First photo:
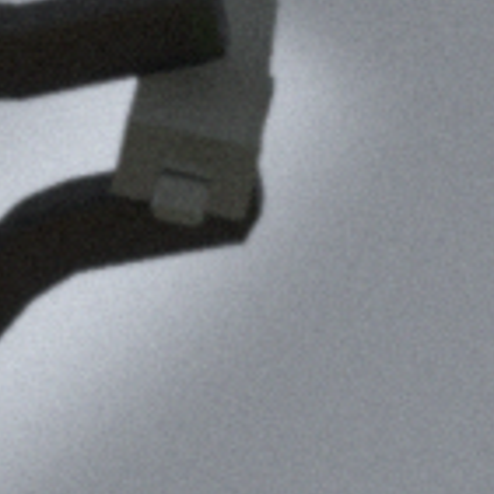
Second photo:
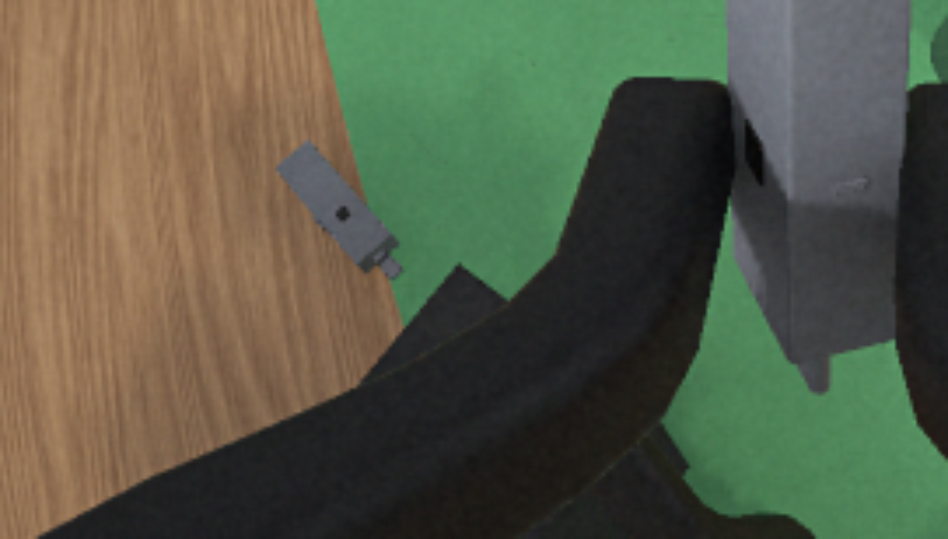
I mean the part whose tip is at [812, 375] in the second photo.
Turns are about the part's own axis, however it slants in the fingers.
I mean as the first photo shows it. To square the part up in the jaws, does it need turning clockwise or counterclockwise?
counterclockwise
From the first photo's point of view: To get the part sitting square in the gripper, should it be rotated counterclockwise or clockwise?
counterclockwise
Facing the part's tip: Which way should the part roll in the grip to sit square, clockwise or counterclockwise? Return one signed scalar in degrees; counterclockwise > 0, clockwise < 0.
24.8
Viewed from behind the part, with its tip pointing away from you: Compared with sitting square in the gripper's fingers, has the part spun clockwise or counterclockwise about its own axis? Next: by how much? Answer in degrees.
counterclockwise, 24.8°
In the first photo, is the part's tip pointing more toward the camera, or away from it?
toward
